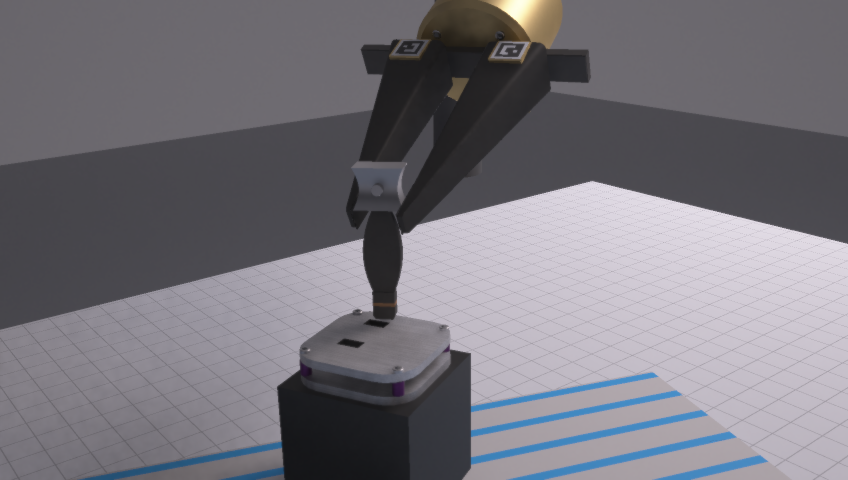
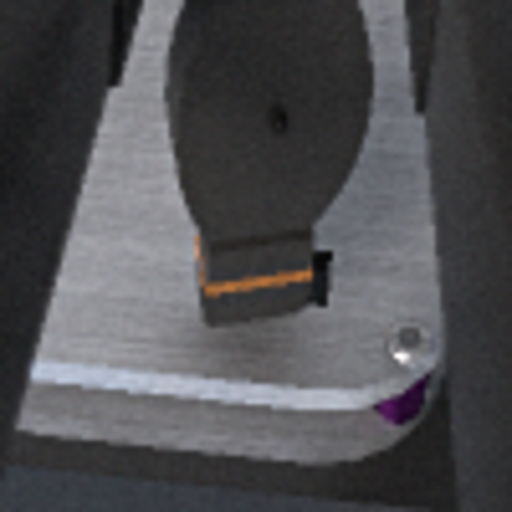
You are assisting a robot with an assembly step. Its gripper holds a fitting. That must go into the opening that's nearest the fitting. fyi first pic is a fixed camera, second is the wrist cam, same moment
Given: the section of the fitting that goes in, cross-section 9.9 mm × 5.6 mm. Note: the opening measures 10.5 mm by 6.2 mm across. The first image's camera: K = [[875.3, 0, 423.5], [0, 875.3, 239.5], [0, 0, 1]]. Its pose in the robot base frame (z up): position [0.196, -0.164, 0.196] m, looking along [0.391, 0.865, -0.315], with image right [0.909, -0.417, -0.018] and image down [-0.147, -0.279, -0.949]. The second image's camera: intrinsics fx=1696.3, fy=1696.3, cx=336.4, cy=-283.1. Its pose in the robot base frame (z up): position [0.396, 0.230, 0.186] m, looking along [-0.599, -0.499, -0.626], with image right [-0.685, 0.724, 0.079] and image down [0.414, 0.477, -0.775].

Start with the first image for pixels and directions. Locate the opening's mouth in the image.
(376,323)

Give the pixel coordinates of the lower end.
(385,317)

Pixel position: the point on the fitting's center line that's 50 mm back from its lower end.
(381,209)

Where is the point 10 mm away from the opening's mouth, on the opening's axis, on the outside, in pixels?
(375,302)

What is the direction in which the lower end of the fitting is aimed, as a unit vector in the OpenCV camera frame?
[0.02, 0.95, 0.32]

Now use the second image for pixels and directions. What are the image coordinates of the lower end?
(249,299)

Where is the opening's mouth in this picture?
(276,273)

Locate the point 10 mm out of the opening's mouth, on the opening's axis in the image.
(282,212)

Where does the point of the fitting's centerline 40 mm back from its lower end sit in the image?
(274,21)

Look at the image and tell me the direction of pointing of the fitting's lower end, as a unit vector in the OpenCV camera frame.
[-0.08, 0.78, 0.62]

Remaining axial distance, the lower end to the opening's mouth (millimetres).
2 mm

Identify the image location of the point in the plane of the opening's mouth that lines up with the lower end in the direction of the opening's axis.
(248,309)

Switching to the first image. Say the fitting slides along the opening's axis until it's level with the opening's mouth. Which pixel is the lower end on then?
(385,320)

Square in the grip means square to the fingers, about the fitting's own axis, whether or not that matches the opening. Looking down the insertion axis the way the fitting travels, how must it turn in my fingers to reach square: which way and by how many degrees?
Clockwise, 15.1 degrees

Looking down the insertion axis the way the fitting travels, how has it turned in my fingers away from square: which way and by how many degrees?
Counterclockwise, 15.1 degrees

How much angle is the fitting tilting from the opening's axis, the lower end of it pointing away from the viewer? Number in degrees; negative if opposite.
0.0

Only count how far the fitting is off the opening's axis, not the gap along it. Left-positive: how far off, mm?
-4 mm

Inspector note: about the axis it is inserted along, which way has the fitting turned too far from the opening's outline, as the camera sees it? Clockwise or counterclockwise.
counterclockwise

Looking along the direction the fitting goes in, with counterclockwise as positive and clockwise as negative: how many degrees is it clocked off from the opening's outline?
16.8°

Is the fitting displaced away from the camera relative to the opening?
Yes

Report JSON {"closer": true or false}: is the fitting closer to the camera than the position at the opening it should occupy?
{"closer": false}
